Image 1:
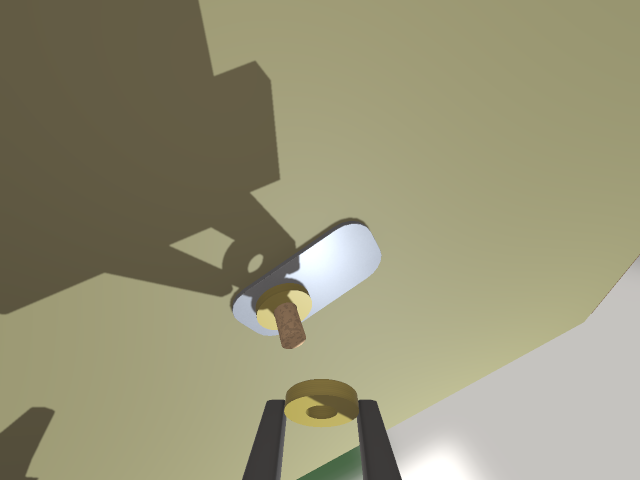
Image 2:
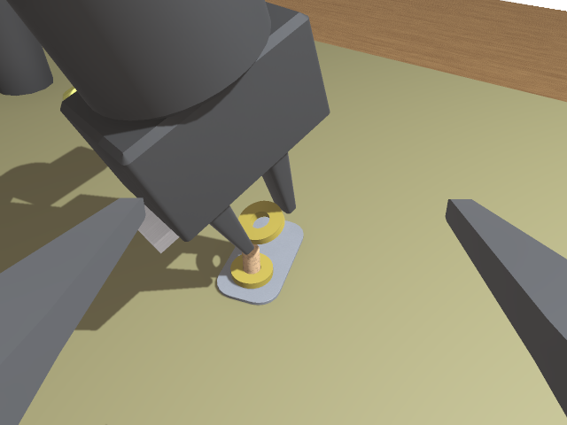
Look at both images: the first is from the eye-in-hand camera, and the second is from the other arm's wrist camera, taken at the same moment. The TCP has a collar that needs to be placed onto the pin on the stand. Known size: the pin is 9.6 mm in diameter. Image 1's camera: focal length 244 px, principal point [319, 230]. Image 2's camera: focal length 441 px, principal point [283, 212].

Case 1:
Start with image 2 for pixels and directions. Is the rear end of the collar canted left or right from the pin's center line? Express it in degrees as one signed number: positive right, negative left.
-16
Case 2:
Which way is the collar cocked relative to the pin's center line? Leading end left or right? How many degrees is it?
Right, 16°
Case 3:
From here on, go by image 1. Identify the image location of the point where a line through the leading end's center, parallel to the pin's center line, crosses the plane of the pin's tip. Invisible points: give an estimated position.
[305, 345]
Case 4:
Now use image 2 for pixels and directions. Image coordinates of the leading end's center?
[262, 224]
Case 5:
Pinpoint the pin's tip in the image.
[250, 249]
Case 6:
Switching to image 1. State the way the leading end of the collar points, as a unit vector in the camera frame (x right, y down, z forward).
[0.00, -0.55, 0.84]
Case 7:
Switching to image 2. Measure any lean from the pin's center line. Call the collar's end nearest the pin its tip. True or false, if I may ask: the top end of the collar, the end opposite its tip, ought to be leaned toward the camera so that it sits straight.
False
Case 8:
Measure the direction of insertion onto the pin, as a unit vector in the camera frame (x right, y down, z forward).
[0.00, 0.76, 0.65]
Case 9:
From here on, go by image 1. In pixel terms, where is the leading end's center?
[321, 396]
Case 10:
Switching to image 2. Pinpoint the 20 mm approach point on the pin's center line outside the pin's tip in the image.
[248, 221]
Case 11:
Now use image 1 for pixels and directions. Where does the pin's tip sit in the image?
[293, 340]
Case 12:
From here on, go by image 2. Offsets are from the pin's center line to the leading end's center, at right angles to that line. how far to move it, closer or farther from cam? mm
farther, 1.9 mm
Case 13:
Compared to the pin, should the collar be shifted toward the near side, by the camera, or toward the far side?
Toward the far side, 1.9 mm.
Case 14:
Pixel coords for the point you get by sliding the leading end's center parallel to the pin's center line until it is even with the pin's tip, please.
[263, 250]
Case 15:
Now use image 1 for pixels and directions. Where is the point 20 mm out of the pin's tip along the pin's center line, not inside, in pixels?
[309, 396]
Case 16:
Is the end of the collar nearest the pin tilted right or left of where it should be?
right
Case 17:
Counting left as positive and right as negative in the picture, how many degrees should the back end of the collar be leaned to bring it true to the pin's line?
-19°
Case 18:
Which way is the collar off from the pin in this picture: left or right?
right
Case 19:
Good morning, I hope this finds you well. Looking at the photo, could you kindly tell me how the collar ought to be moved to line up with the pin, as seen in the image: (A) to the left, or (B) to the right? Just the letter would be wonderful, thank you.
A
